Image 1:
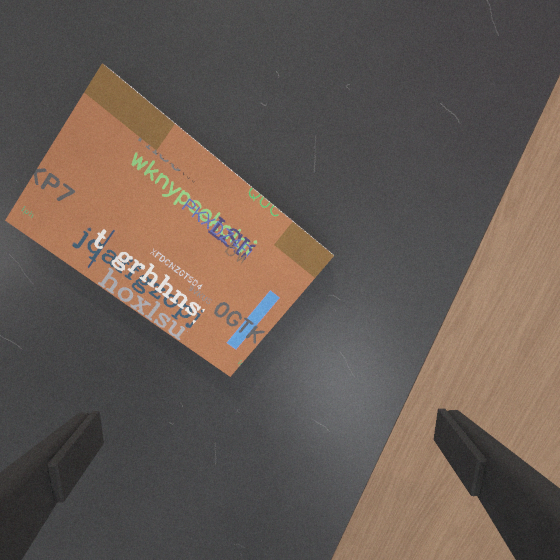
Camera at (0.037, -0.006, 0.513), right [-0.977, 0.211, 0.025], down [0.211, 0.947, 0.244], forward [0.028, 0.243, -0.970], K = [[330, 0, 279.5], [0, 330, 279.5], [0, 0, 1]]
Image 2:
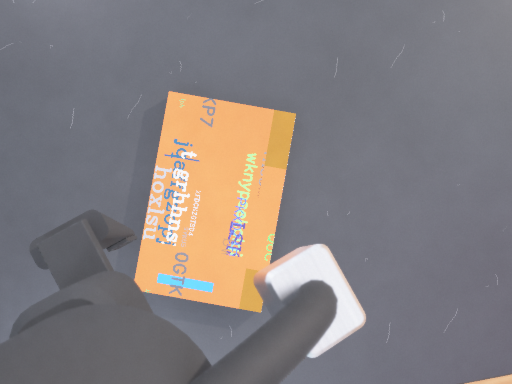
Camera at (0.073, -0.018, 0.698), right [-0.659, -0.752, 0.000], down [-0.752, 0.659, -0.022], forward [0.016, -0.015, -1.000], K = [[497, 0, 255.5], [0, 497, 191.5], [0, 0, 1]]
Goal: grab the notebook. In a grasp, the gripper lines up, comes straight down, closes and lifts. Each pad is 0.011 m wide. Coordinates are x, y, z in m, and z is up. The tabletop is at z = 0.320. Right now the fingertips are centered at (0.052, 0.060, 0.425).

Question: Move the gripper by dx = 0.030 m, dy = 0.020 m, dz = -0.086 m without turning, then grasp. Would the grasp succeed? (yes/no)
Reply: no

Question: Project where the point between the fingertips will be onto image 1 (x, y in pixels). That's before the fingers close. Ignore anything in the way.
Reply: (228, 364)

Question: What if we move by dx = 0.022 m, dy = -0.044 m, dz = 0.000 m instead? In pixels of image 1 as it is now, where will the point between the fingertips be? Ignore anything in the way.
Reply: (157, 309)

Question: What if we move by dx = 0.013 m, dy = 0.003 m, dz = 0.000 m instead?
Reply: (230, 442)

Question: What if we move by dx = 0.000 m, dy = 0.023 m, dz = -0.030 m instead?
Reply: (283, 424)

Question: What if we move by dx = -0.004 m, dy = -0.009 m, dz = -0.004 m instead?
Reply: (278, 388)

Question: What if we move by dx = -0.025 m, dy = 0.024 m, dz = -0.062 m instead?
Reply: (329, 373)

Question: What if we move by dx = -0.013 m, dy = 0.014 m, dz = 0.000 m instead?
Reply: (319, 455)

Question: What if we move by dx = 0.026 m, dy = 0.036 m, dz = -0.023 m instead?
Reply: (226, 473)

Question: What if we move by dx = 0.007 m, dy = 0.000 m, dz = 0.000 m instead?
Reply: (248, 429)
